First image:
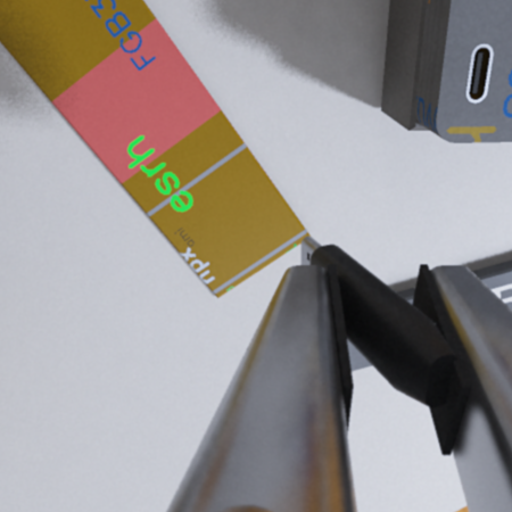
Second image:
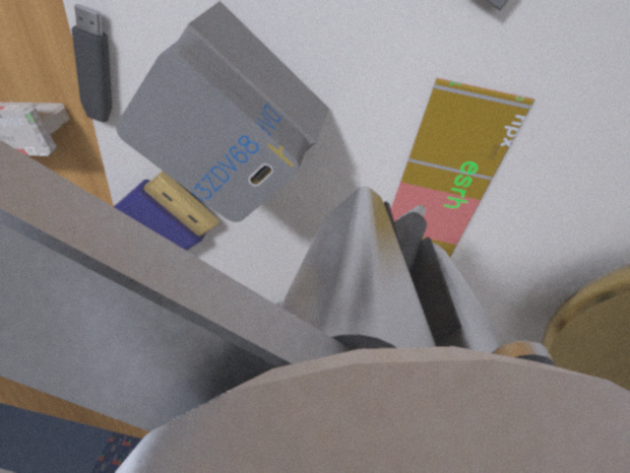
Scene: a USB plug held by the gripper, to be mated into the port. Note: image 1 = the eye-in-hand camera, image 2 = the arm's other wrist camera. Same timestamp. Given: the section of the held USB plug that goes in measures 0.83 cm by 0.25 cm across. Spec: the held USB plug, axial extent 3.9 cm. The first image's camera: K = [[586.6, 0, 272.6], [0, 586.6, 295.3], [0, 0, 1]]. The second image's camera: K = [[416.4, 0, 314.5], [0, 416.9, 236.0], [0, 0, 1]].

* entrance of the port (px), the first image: [479, 74]
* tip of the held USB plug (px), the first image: [306, 257]
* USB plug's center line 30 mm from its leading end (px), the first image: [399, 343]
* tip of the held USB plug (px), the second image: [411, 215]
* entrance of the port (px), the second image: [260, 175]
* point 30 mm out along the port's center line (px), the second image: [223, 248]
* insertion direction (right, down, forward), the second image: [0.19, -0.66, 0.72]
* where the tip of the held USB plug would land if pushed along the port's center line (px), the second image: [412, 190]
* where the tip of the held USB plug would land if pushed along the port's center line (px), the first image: [299, 235]

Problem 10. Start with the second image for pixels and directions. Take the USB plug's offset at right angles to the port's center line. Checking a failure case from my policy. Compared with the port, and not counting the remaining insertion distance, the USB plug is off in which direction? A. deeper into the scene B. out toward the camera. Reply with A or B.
B

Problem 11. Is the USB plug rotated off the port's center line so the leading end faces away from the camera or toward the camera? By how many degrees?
away, 9°

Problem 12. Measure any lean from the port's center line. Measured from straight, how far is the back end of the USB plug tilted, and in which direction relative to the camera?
9°, toward the camera

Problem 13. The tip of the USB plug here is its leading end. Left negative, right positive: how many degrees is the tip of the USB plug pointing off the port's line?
14°

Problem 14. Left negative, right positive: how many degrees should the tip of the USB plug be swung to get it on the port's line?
-14°
